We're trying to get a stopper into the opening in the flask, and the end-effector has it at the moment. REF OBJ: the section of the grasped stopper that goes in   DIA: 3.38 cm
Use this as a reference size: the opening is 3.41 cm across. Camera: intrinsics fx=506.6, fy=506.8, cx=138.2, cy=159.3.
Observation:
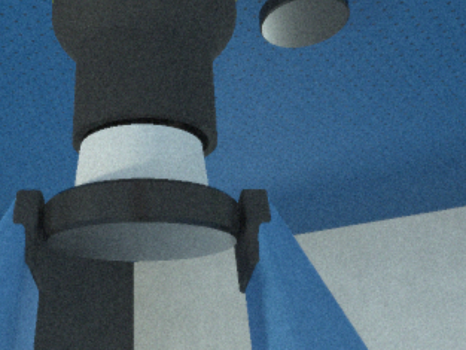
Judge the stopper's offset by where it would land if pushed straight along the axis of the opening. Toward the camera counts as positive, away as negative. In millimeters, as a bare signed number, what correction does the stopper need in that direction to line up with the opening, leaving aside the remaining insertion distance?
-2.9
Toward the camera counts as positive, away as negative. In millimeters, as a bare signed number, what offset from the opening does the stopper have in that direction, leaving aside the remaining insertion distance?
2.9
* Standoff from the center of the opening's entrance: 2.4 mm
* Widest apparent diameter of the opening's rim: 128 px
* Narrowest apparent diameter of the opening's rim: 50 px
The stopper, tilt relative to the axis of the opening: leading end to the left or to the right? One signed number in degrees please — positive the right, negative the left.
0.0
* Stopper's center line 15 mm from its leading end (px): (141, 205)
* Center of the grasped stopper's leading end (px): (141, 150)
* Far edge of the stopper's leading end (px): (141, 170)
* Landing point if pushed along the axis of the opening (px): (141, 141)
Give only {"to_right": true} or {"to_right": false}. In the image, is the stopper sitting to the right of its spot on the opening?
{"to_right": false}
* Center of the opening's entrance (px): (144, 145)
